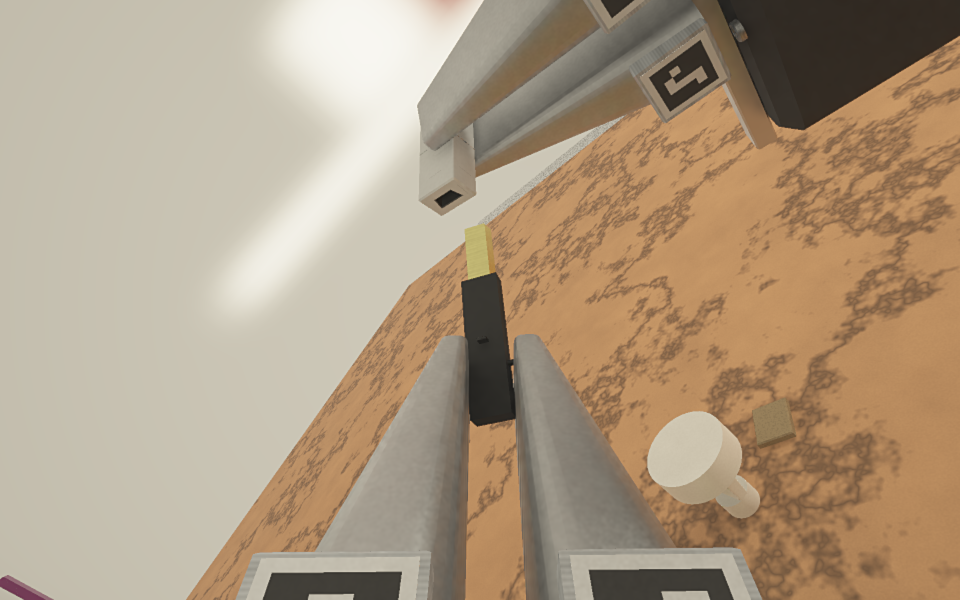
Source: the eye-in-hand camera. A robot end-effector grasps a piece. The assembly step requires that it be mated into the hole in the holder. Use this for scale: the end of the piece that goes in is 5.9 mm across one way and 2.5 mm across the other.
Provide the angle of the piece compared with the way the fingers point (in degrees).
25 degrees
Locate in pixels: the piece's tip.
(476, 229)
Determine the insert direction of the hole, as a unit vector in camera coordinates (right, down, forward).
[-0.04, -0.86, 0.51]
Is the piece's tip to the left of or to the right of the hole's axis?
right
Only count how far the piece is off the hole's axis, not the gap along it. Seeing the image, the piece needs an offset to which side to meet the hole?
The left
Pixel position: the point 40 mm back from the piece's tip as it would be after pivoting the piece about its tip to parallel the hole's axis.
(484, 402)
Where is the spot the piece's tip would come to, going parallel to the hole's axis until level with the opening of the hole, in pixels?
(474, 179)
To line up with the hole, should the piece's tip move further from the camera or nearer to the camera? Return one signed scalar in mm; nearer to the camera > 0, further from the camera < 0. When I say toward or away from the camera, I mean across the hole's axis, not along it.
-6.5
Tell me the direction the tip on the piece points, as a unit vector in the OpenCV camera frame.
[-0.07, -0.83, 0.55]
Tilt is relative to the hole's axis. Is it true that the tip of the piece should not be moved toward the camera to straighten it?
No
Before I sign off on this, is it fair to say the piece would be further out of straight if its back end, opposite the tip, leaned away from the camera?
No
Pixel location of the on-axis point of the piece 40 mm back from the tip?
(491, 397)
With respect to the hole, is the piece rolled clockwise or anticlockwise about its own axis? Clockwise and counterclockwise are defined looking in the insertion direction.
clockwise
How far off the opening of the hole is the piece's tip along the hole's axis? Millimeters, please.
14.7 mm
